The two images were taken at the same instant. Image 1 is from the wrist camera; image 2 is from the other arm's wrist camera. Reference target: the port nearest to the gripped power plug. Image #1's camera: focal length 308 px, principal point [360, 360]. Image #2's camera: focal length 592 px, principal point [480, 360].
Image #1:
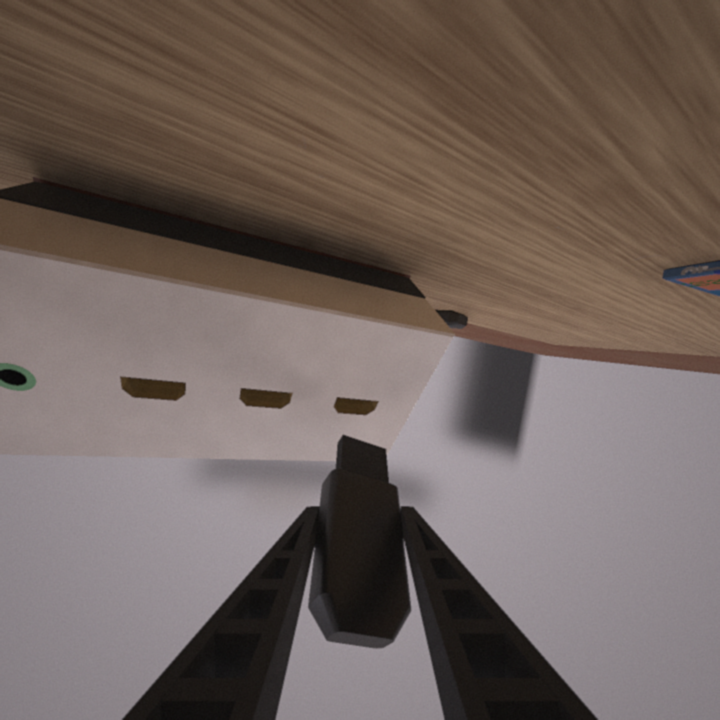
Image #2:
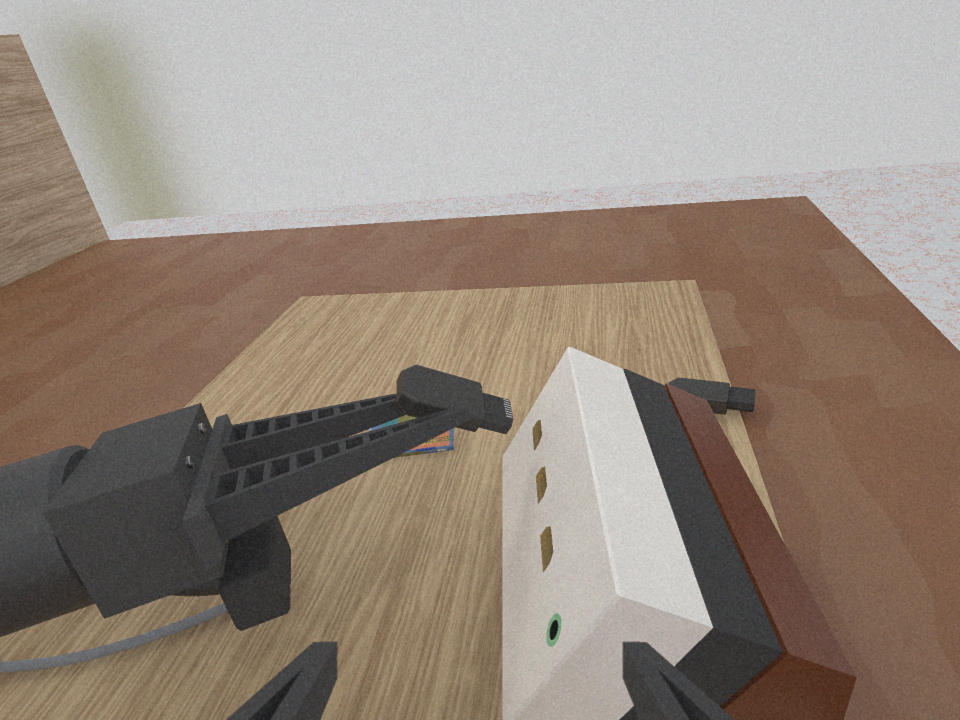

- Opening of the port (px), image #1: [355, 406]
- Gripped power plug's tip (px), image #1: [360, 447]
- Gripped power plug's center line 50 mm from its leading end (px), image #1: [360, 606]
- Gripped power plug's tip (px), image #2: [507, 415]
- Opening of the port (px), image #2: [537, 433]
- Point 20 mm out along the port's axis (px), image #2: [500, 419]
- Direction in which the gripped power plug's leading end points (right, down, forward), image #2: [0.89, 0.27, 0.36]
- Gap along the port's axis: 18 mm
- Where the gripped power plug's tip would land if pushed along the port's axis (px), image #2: [540, 427]
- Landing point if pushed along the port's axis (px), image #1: [351, 413]
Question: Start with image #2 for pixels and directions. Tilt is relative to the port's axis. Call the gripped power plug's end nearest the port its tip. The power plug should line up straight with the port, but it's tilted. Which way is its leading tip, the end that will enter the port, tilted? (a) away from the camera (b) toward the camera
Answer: a
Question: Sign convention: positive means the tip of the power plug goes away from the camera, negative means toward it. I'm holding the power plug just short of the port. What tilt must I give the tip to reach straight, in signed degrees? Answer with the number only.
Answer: -11
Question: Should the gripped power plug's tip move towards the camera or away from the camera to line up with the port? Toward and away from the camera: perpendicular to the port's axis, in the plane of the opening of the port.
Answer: Away
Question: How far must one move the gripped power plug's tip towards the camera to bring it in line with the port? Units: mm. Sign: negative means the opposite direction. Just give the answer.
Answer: -3
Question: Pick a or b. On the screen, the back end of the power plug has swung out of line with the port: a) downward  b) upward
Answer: a
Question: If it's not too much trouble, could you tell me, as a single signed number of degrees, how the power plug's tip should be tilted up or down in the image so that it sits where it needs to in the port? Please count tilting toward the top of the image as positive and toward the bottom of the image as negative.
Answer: -6°
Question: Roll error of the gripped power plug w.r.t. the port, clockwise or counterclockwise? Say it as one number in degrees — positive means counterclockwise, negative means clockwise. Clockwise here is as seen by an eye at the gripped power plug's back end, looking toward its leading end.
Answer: -8
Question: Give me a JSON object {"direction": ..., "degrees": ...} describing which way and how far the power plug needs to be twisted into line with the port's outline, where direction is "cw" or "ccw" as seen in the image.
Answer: {"direction": "ccw", "degrees": 8}
